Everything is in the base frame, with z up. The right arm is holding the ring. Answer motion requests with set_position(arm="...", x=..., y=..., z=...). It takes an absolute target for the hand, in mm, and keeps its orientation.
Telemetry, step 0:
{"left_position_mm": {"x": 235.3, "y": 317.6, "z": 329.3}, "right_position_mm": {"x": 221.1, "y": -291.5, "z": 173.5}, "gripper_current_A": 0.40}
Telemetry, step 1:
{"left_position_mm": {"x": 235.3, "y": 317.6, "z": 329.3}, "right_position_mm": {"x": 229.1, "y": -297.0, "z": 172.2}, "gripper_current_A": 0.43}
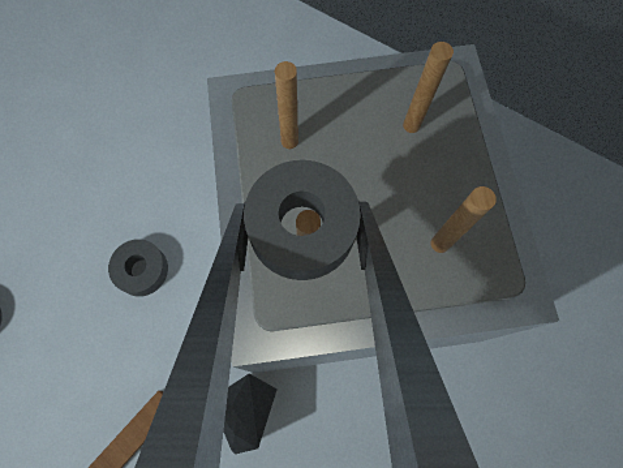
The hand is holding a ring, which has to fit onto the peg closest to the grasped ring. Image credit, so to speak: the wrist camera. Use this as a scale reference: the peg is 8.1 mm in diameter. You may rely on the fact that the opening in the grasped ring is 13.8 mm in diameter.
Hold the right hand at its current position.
set_position(arm="right", x=229.1, y=-297.0, z=172.2)
